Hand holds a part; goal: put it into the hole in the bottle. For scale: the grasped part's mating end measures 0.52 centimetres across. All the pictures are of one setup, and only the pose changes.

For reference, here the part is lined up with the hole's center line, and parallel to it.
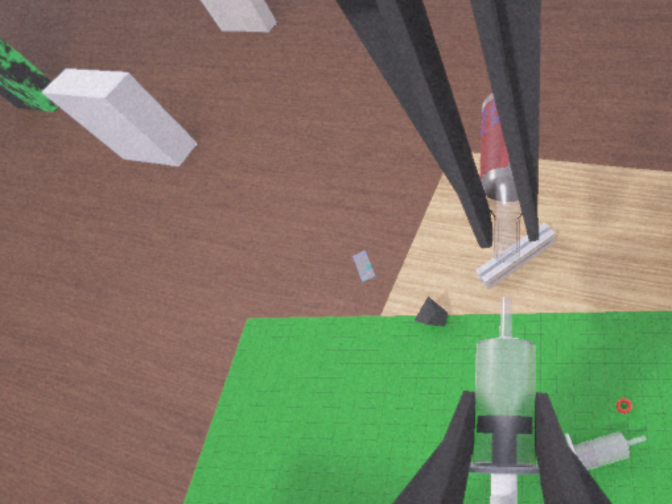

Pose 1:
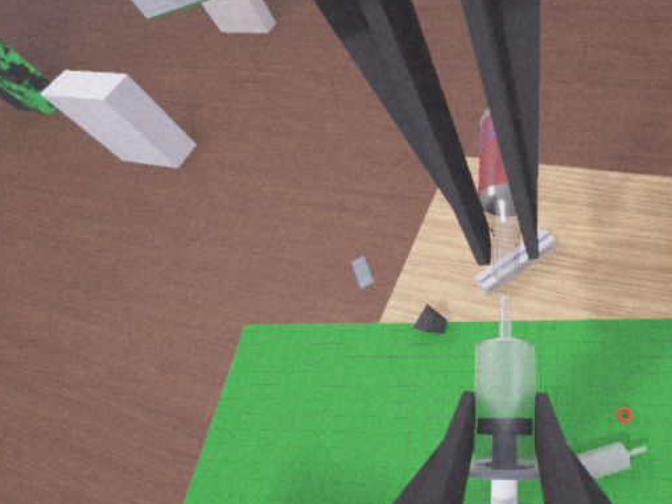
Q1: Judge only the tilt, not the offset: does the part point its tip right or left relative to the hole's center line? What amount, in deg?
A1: left, 0.4°

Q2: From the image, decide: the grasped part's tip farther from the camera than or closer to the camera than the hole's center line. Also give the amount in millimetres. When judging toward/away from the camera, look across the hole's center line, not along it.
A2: closer, 2.1 mm

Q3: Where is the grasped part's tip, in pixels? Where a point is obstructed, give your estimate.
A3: [505, 297]

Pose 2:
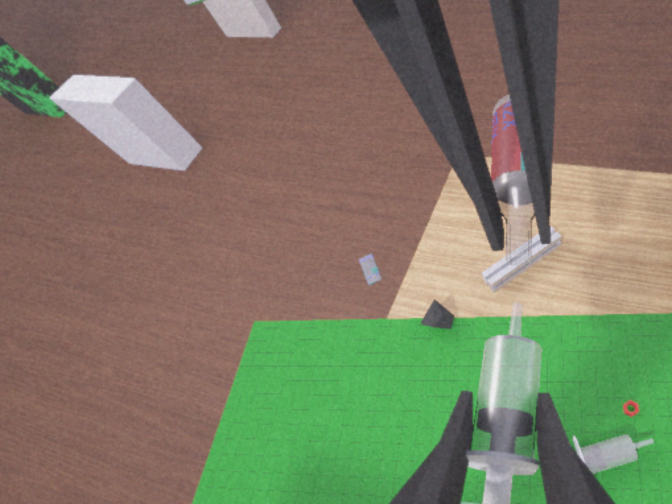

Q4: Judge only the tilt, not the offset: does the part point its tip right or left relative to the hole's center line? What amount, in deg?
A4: right, 5.2°

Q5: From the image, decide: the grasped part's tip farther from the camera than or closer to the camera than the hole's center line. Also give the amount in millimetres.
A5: farther, 6.4 mm

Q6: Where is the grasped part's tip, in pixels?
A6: [517, 304]

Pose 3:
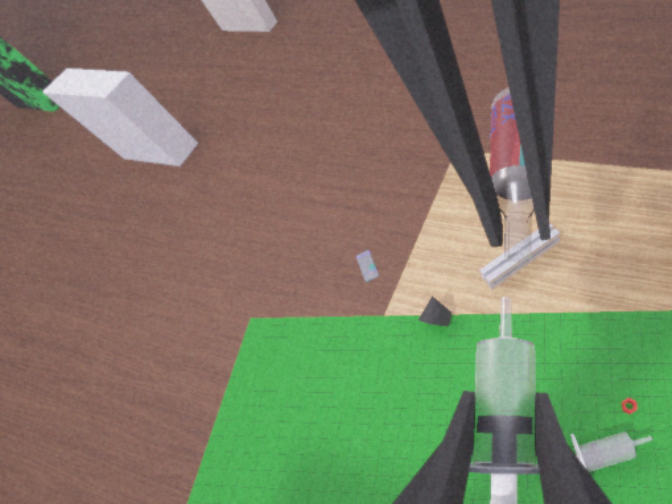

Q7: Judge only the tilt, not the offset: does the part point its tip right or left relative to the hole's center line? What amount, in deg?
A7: left, 0.1°

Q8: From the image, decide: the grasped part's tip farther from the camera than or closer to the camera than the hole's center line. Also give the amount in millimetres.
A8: farther, 1.2 mm

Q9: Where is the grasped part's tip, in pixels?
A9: [506, 298]

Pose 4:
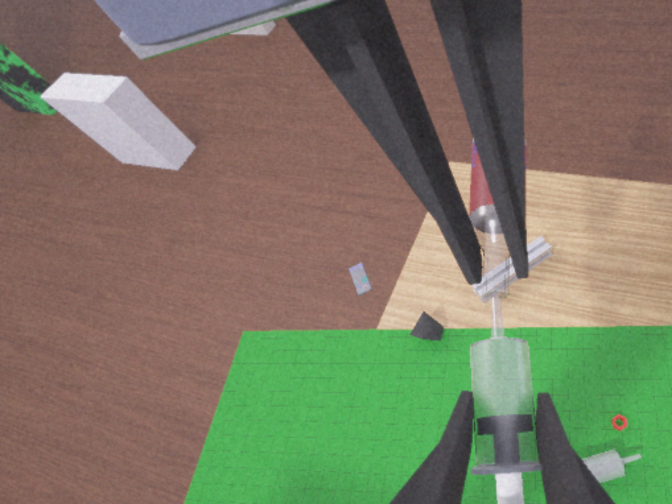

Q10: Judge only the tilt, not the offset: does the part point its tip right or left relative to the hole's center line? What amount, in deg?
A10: left, 5.1°

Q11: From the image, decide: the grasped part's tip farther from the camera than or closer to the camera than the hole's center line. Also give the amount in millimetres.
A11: closer, 3.6 mm

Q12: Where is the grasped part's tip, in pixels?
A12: [495, 299]

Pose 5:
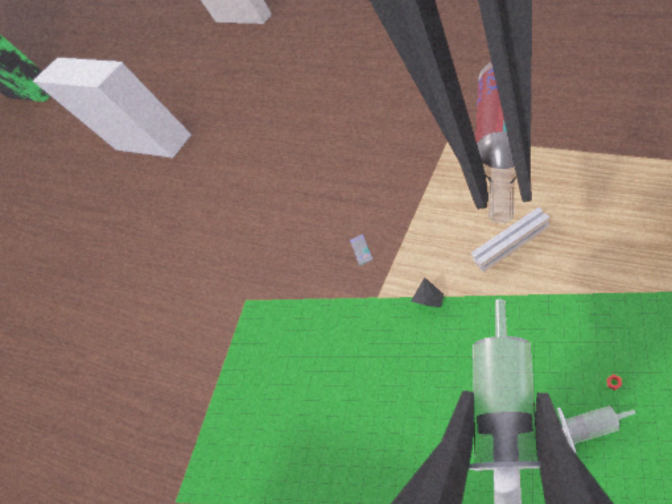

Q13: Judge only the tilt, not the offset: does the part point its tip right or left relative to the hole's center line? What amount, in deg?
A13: left, 3.1°

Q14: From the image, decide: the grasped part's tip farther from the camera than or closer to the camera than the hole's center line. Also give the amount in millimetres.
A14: closer, 1.3 mm

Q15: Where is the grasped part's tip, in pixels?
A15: [499, 301]

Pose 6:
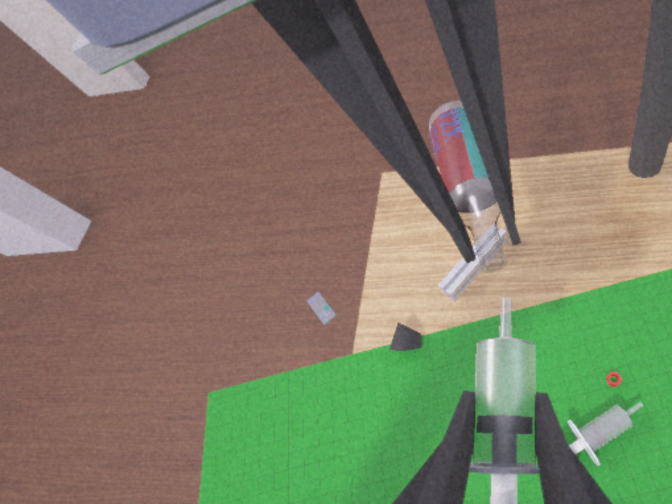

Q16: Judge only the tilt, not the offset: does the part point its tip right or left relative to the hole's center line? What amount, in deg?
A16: right, 15.3°

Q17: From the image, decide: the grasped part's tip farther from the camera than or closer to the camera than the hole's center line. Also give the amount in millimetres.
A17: closer, 1.4 mm

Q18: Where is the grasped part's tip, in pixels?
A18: [506, 298]

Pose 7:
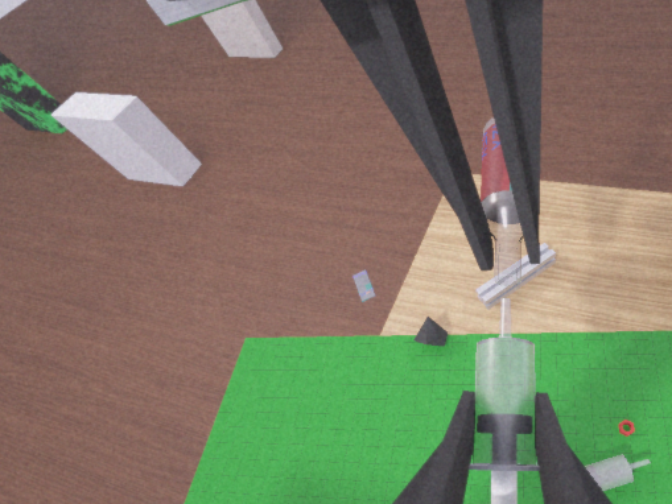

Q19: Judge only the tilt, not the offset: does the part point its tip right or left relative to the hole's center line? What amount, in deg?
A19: left, 0.1°

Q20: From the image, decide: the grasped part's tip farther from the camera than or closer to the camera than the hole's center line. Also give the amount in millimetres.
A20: farther, 0.8 mm

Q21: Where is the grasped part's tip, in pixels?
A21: [505, 299]
